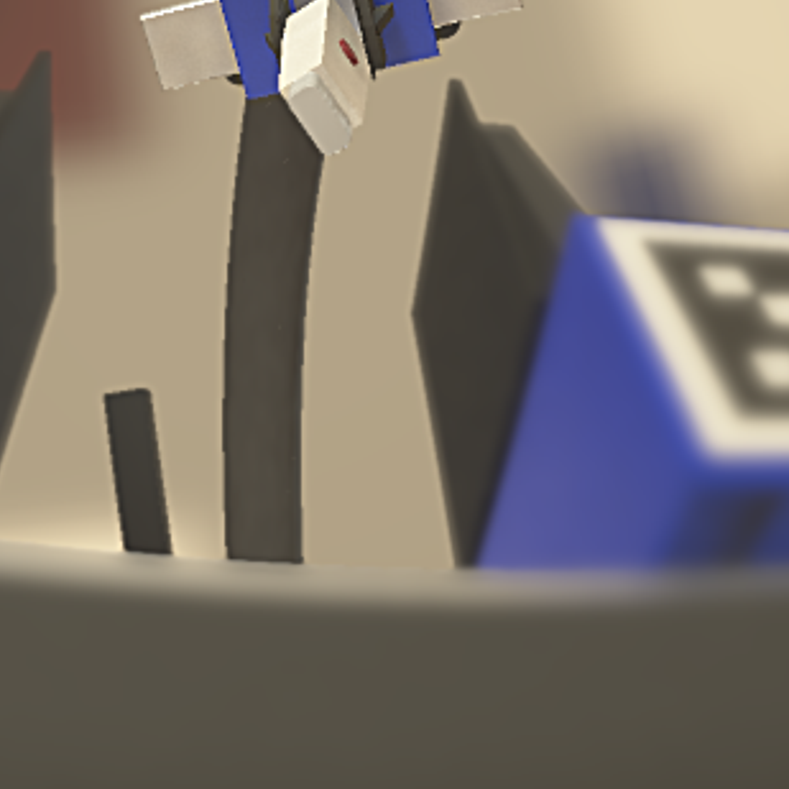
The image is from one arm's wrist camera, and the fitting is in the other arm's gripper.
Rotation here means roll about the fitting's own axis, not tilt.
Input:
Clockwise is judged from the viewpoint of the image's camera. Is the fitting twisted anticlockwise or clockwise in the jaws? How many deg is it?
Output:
anticlockwise, 20°
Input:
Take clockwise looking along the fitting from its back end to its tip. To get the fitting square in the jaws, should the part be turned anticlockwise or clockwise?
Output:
anticlockwise
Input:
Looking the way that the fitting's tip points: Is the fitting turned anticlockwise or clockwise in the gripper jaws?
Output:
clockwise
